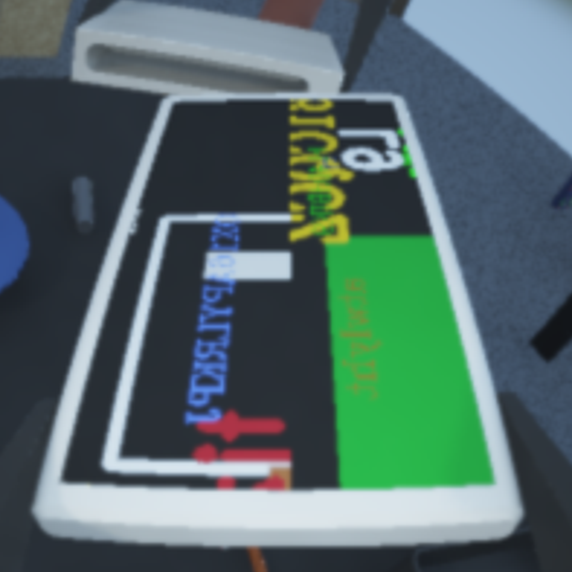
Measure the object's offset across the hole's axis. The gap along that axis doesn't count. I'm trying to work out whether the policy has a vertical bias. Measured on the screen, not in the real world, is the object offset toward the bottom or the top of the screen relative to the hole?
Bottom
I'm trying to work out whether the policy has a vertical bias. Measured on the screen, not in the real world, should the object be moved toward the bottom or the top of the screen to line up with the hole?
Top
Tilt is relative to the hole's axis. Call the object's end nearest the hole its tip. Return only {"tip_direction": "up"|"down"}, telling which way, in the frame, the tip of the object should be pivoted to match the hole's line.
{"tip_direction": "down"}
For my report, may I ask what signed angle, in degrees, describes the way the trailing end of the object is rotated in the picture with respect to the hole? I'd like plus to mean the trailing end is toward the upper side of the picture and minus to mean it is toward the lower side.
-8.6°
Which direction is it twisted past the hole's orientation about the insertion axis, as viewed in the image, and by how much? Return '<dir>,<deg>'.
counterclockwise,12.3
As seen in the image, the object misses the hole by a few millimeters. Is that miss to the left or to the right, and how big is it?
To the right, 27.1 mm
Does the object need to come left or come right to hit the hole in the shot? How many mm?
Left, 27.1 mm
